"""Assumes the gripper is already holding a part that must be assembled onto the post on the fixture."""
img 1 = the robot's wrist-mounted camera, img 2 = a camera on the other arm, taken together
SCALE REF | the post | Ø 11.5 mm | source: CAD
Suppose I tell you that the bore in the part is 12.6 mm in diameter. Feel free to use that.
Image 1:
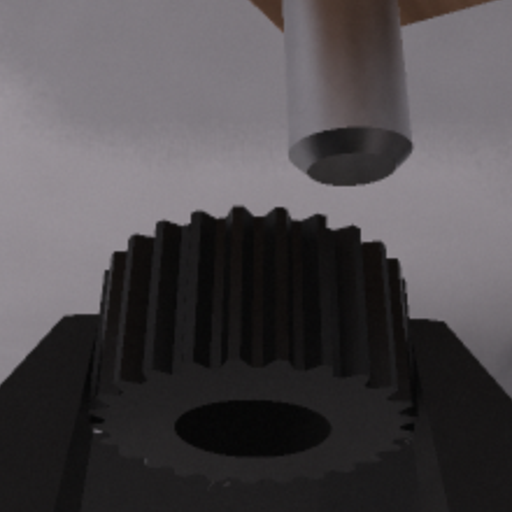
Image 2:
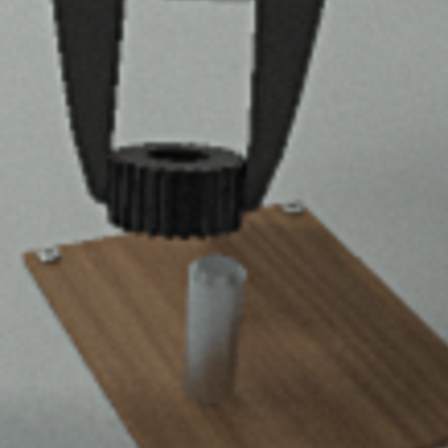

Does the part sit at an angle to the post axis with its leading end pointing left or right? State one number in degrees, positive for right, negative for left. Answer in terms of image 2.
1
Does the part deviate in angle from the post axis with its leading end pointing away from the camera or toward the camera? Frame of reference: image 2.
toward
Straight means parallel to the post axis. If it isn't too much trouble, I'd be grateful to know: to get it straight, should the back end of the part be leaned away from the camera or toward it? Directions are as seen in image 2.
Toward
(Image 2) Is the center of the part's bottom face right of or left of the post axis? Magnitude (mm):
left, 9.0 mm
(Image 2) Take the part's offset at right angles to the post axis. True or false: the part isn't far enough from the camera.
True
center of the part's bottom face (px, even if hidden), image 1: (254, 293)
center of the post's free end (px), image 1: (351, 170)
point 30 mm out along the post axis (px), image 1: (370, 505)
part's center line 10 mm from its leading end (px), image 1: (253, 395)
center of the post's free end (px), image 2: (218, 265)
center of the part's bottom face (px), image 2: (175, 221)
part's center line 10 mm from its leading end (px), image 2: (177, 171)
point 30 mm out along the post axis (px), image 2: (228, 133)
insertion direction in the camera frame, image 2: [-0.05, 0.88, 0.48]
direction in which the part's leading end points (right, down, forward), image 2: [-0.04, 0.98, 0.22]
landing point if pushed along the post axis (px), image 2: (172, 267)
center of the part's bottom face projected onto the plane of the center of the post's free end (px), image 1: (252, 180)
